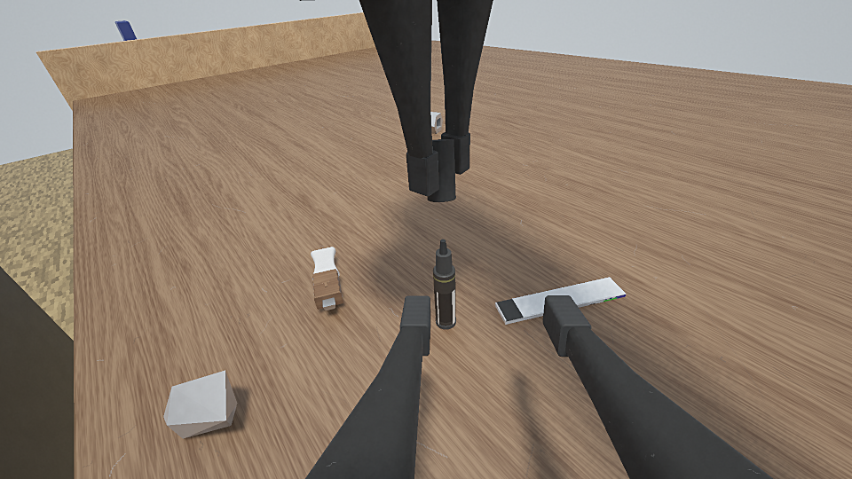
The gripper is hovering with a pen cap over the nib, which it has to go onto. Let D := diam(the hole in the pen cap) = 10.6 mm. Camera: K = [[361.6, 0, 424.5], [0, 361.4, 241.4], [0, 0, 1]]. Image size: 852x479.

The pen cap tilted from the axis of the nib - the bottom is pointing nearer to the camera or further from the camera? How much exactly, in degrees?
nearer, 18°

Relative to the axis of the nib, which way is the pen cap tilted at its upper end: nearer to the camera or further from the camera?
further

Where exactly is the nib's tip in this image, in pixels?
(443,240)

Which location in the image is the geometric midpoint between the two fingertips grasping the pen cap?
(440,179)

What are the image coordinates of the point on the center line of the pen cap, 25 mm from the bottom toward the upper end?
(439,148)

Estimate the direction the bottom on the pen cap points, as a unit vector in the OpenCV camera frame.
[0.06, 0.95, 0.32]

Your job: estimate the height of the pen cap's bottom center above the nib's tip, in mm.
26.0 mm

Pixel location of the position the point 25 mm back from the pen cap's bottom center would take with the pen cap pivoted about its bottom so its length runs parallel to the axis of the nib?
(440,152)

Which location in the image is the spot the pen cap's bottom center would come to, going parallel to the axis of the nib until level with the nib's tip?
(443,240)
